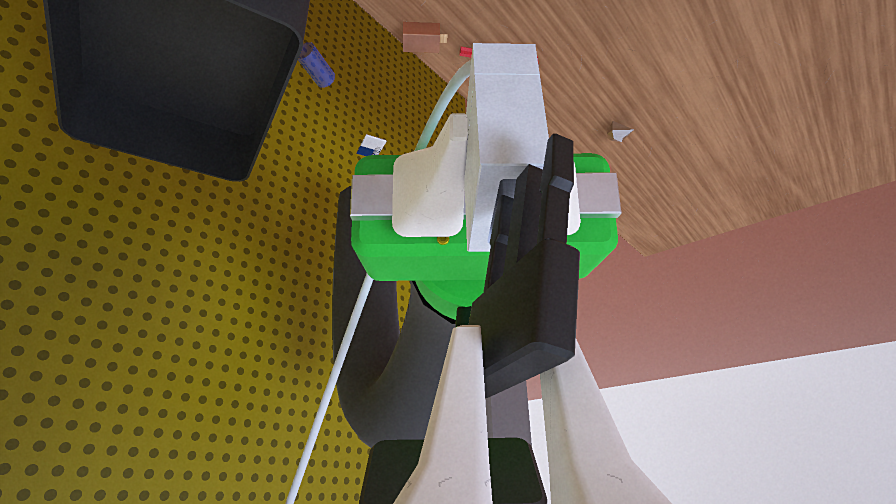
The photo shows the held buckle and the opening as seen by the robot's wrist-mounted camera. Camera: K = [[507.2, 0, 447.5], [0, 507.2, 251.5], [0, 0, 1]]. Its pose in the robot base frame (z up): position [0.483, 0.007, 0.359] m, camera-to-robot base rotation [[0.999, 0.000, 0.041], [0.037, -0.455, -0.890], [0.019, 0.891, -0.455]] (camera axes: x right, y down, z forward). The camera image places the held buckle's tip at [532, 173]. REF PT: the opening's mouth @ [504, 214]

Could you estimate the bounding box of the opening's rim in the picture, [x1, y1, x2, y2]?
[486, 178, 525, 243]

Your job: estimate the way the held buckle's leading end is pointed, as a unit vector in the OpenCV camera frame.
[0.18, -0.84, 0.51]

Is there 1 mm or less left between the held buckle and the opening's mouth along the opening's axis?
Yes

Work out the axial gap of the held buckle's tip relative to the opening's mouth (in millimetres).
1

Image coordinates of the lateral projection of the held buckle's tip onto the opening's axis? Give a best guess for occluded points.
[504, 217]

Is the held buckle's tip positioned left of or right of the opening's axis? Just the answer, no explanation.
Right

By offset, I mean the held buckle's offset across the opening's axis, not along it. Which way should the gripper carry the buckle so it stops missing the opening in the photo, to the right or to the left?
It should carry it to the left.

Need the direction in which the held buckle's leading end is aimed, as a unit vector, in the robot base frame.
[0.20, -0.06, -0.98]

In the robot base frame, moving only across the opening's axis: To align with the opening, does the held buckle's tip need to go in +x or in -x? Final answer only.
-x

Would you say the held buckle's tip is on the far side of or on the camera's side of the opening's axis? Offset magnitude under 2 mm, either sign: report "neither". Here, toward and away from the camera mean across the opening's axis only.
Camera's side

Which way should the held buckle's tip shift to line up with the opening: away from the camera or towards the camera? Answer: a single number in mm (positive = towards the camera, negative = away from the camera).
-19

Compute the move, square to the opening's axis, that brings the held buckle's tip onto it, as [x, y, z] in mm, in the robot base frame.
[-4.2, -20.1, 0.4]

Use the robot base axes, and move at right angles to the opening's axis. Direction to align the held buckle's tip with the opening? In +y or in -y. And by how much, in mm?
20 mm -y

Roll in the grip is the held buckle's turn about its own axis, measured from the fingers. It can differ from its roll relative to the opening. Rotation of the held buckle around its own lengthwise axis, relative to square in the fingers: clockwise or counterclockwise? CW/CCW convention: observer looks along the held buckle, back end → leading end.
Clockwise

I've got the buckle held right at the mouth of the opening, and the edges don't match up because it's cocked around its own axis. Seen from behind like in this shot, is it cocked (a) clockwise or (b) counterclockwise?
a

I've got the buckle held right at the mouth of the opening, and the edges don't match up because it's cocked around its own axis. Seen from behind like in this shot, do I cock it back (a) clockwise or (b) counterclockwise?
b

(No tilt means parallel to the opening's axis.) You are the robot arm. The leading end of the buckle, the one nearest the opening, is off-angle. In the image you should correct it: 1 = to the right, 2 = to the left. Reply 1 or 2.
2

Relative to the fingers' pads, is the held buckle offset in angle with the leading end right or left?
Right

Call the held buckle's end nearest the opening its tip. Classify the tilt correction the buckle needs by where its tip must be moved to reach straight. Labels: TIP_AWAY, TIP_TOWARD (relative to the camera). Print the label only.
TIP_TOWARD

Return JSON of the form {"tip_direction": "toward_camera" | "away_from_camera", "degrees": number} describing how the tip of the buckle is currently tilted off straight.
{"tip_direction": "away_from_camera", "degrees": 5}
